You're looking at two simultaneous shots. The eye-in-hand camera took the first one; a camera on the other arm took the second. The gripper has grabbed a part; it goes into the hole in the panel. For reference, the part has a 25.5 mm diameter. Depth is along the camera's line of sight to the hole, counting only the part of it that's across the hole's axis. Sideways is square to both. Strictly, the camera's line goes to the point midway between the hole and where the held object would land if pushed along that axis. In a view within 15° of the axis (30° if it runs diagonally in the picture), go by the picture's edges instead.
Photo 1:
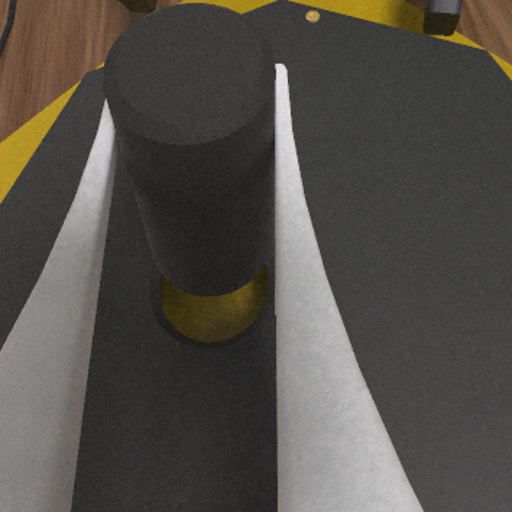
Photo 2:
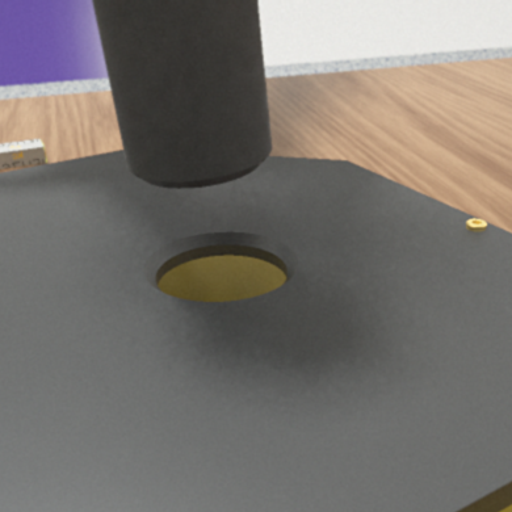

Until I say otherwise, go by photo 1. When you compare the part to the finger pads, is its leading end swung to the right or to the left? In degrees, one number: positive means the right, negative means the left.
0
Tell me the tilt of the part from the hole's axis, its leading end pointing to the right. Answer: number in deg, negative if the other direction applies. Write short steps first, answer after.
Leading end at (212, 237)
50 mm back along its center line: (195, 110)
If it were straight, that would be at (171, 112)
The difference has a component of 22.7 px to the right
At about 6.34 px/mm, that's 22.7 / 6.34 = 3.6 mm
Its top leans asin(3.6 / 50) = 4° that way, so its leading end points to the left
So: -4
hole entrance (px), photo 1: (212, 279)
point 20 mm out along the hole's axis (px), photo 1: (200, 245)
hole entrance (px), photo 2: (221, 263)
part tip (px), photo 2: (201, 165)
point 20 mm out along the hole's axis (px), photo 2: (214, 163)
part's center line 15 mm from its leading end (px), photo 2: (188, 78)
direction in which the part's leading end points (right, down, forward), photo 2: [0.10, 0.85, 0.53]
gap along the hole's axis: 20.3 mm
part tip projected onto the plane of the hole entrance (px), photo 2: (209, 268)
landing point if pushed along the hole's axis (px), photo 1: (223, 273)
